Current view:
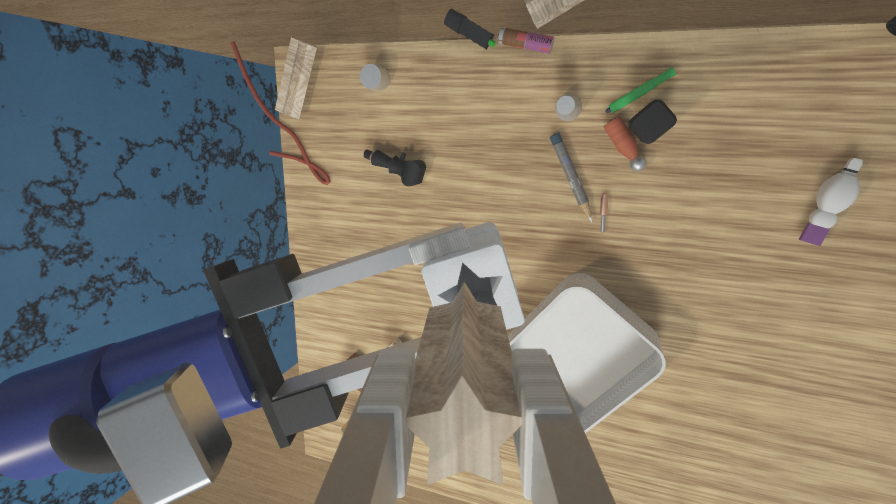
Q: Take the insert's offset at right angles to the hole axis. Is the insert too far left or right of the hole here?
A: left

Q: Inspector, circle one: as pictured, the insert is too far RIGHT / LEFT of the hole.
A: Left

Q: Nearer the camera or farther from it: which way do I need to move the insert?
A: Nearer the camera.

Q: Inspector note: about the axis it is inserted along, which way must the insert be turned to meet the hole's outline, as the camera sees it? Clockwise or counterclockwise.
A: counterclockwise

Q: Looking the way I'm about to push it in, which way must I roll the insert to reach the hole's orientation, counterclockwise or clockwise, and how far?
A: Counterclockwise, 16°.
